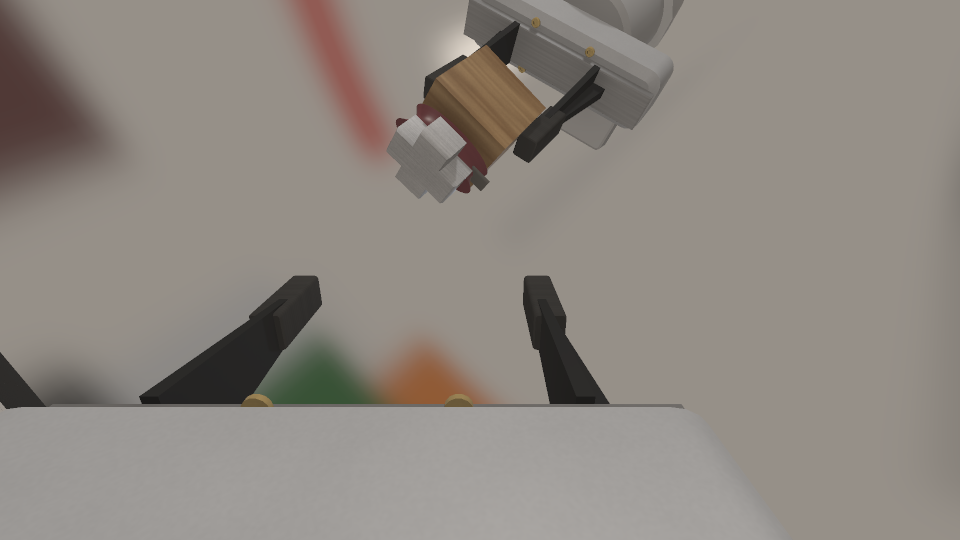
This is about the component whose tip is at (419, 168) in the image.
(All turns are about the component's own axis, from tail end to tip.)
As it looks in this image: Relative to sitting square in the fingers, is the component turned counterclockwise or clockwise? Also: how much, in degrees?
20° clockwise

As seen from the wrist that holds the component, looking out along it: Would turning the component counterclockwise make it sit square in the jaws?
No
